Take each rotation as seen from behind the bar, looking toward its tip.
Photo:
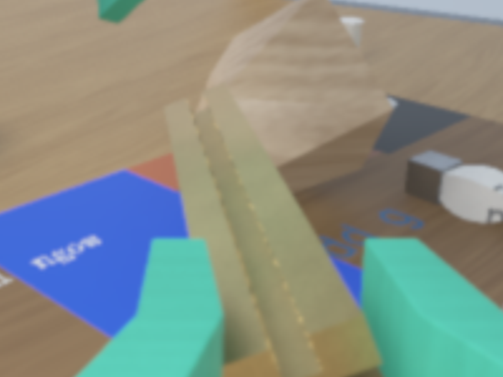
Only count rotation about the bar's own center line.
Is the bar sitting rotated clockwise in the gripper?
No
